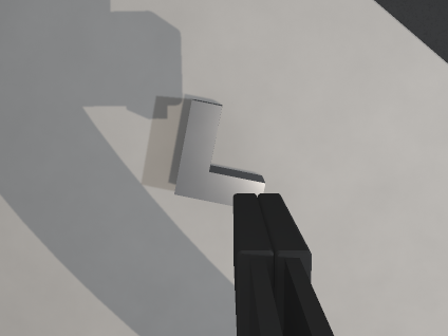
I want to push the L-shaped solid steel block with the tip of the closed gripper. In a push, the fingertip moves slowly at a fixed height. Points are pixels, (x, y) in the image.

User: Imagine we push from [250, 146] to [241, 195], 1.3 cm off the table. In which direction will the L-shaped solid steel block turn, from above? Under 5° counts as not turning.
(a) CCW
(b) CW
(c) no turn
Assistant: b
